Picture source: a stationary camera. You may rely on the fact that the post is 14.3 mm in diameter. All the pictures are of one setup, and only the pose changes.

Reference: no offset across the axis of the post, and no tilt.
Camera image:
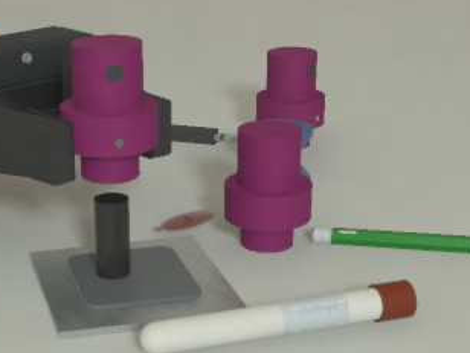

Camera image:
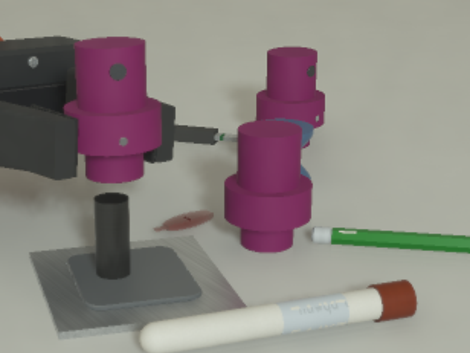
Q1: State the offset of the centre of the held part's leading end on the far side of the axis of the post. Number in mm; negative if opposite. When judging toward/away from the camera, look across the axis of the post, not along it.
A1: +3.0
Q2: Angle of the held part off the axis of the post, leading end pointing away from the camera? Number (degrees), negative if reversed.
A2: -2
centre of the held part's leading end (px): [115, 175]
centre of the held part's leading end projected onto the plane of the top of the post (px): [115, 195]

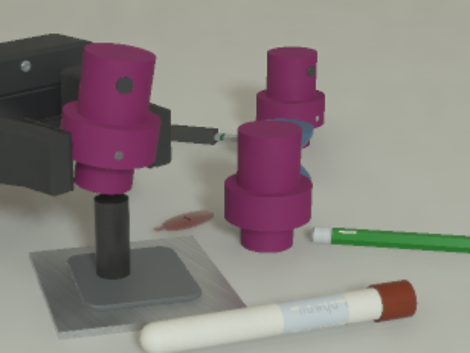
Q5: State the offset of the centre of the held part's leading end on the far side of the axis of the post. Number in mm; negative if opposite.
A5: -3.7
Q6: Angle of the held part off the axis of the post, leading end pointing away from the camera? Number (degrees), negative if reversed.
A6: +1
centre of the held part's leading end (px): [102, 183]
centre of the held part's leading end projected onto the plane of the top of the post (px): [103, 201]

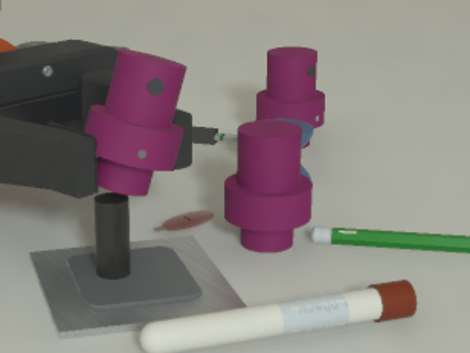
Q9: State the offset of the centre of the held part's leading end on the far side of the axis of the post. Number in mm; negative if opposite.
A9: +2.9
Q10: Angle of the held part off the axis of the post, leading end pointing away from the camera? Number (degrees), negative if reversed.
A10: -6
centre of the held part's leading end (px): [119, 187]
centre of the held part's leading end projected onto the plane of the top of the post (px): [119, 195]

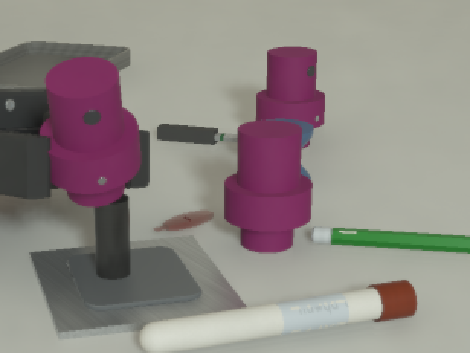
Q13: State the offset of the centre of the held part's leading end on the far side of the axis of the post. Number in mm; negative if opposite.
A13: +0.4
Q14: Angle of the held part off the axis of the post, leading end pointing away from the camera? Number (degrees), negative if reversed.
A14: +20
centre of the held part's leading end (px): [96, 188]
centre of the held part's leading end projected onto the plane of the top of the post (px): [96, 198]

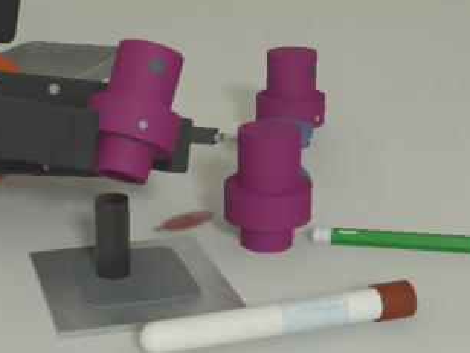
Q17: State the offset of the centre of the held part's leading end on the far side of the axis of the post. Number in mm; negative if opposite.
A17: +4.6
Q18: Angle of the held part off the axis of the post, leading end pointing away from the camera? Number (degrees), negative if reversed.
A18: -29
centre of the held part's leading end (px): [118, 176]
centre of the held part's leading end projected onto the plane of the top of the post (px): [119, 194]

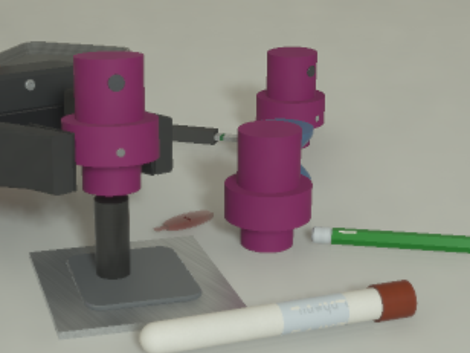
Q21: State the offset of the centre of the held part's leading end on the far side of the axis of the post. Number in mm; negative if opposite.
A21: -0.5
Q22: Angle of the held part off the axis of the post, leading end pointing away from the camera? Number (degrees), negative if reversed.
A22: -5
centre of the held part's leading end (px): [111, 189]
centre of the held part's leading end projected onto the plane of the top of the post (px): [112, 198]

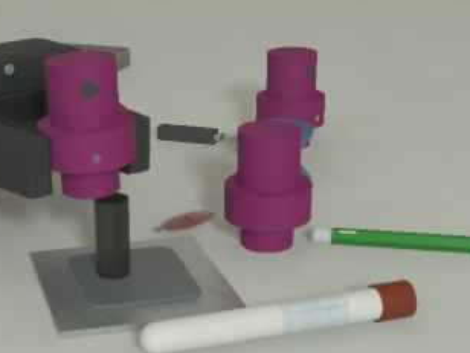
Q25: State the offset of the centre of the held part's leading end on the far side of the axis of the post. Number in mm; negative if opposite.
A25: +1.3
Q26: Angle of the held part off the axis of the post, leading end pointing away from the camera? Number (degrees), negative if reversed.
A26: 0
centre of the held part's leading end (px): [91, 189]
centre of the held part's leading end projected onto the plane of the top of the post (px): [91, 197]
